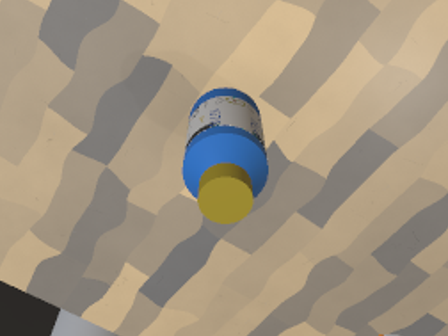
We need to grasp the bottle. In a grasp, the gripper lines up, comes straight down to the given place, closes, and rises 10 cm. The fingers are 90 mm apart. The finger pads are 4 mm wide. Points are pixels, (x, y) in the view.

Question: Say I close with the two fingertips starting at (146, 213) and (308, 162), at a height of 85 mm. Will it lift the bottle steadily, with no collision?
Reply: Yes
